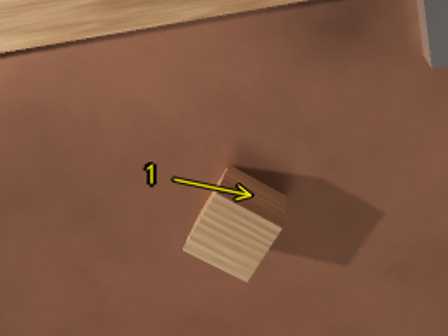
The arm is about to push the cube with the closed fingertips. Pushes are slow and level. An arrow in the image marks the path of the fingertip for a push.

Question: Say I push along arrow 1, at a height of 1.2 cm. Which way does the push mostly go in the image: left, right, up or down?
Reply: right

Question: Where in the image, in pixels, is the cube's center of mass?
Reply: [237, 222]

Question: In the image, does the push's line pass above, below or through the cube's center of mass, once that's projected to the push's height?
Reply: Above it

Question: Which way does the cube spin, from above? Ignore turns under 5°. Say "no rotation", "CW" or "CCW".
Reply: CW
